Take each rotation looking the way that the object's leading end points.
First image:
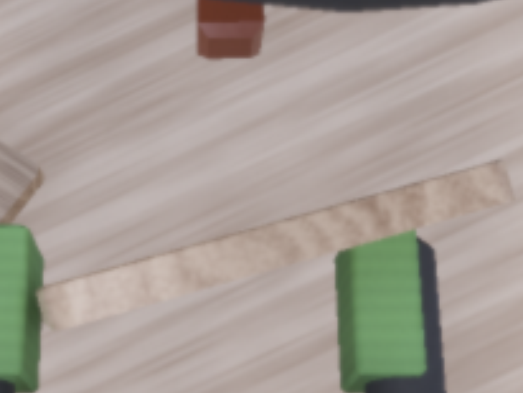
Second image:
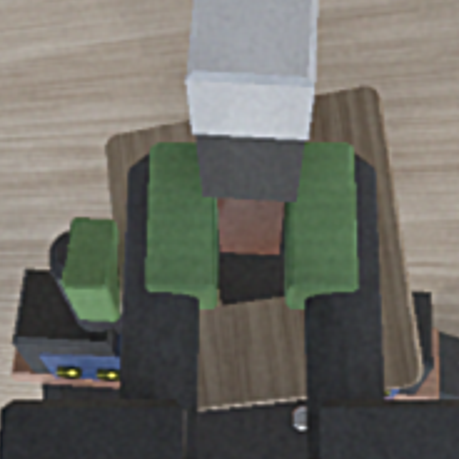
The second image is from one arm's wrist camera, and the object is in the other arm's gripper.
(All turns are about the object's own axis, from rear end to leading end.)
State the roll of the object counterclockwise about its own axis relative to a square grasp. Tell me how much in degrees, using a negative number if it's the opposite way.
-11
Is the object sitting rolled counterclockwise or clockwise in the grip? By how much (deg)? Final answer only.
Clockwise, 11°
